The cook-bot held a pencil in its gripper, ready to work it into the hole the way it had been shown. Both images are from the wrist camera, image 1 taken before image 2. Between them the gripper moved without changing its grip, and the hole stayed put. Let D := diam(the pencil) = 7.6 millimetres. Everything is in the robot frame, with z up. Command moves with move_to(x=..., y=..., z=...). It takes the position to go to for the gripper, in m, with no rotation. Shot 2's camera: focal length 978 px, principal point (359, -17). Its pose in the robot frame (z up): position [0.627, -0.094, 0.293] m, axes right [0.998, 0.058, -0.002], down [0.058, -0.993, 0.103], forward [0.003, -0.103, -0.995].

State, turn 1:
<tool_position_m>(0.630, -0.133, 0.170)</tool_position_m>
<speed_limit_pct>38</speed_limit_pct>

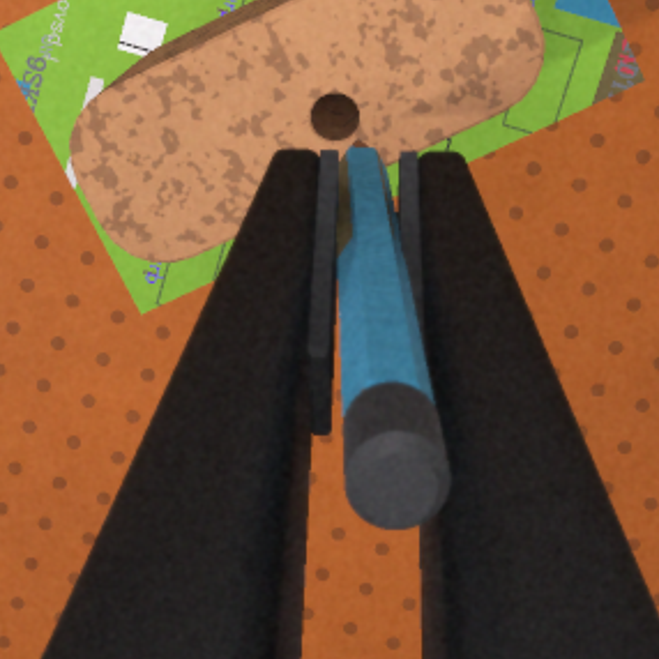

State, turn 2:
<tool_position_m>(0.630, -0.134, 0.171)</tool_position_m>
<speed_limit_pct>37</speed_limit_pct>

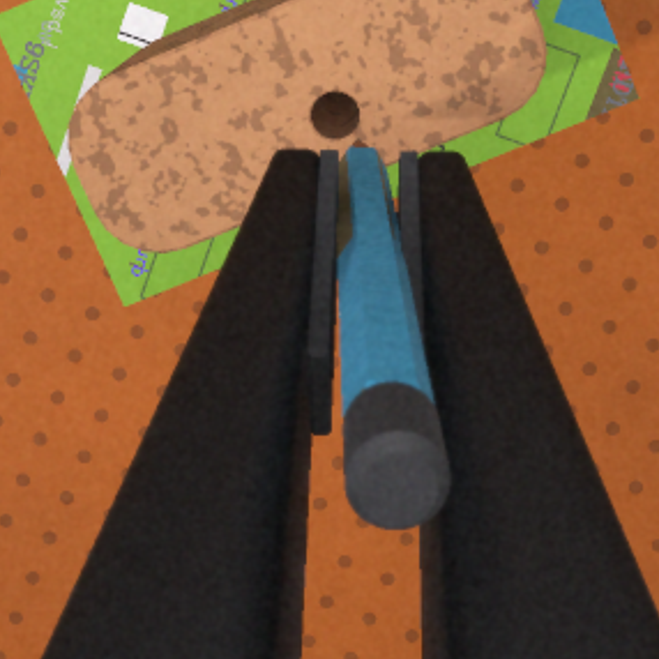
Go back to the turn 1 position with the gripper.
move_to(x=0.630, y=-0.133, z=0.170)
